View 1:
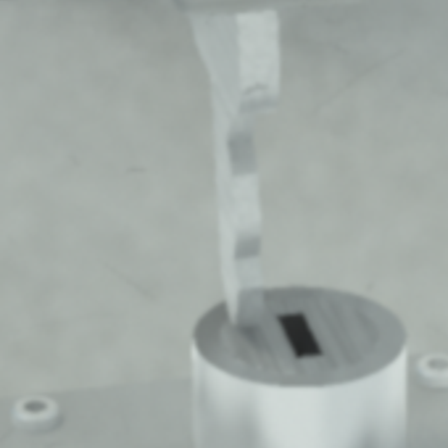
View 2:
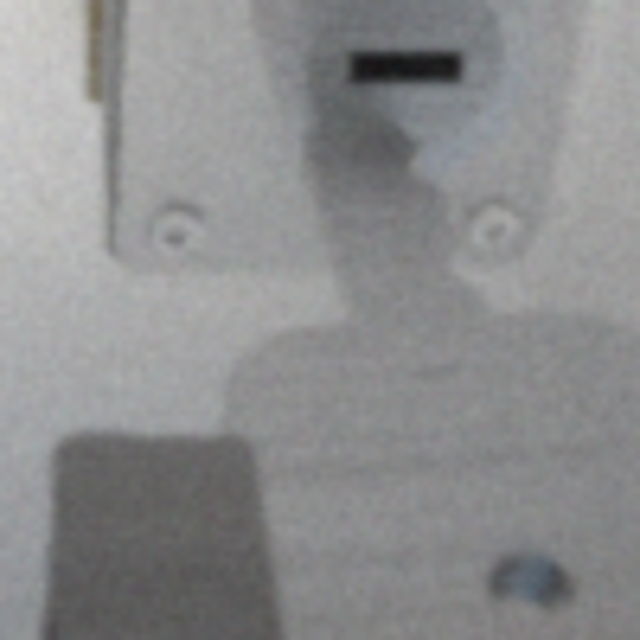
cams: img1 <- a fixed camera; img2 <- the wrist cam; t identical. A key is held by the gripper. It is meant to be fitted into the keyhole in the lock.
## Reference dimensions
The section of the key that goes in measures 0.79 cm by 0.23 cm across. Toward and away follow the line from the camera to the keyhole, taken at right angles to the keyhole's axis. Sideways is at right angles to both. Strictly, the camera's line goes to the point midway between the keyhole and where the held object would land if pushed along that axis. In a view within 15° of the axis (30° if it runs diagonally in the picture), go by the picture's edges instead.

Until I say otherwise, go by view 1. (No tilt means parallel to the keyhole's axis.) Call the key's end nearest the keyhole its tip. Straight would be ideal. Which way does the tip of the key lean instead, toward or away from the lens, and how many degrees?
Away from the lens, 2°

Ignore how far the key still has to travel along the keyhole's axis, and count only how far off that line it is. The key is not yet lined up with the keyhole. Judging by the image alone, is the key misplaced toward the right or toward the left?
Toward the left

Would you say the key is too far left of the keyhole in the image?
Yes

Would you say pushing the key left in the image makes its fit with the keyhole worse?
Yes

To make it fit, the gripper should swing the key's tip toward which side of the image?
Left

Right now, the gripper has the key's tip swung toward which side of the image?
Right

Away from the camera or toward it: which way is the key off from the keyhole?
away

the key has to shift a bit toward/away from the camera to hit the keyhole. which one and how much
toward, 2 mm

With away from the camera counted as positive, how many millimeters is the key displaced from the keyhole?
2 mm
